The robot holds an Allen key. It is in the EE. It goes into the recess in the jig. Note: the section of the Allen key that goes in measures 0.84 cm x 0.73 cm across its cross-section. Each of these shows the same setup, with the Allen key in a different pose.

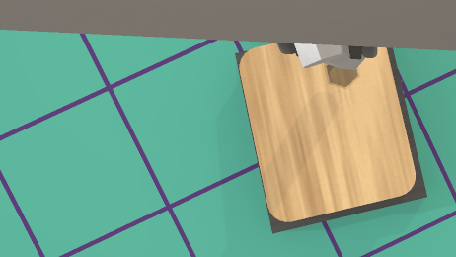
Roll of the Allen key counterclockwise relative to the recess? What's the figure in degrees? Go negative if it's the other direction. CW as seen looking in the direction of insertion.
6
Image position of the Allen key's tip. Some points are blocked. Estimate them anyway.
(349, 55)
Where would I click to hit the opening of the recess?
(342, 70)

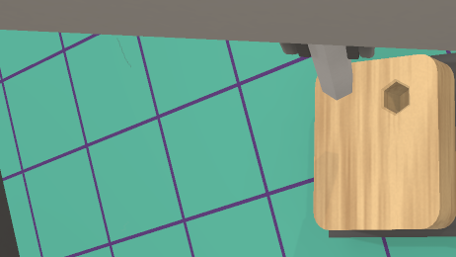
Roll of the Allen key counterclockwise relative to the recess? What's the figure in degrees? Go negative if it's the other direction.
-2
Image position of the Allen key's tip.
(337, 84)
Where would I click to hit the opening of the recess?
(395, 97)

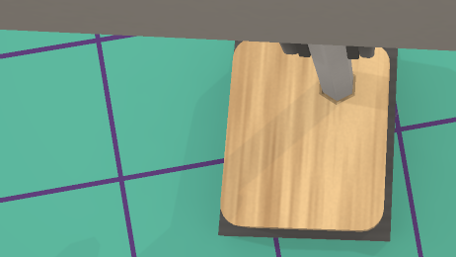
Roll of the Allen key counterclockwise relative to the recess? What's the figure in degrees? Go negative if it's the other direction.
0
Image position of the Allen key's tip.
(338, 84)
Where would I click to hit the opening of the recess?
(337, 84)

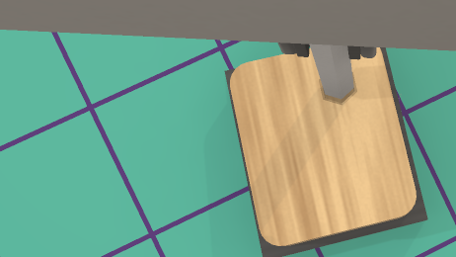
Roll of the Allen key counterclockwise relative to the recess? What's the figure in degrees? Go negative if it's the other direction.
0
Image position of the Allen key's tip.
(337, 83)
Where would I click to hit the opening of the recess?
(338, 85)

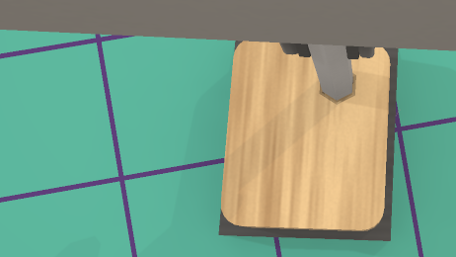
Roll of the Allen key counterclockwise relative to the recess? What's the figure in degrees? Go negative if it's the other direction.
0
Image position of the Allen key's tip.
(337, 84)
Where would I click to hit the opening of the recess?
(337, 84)
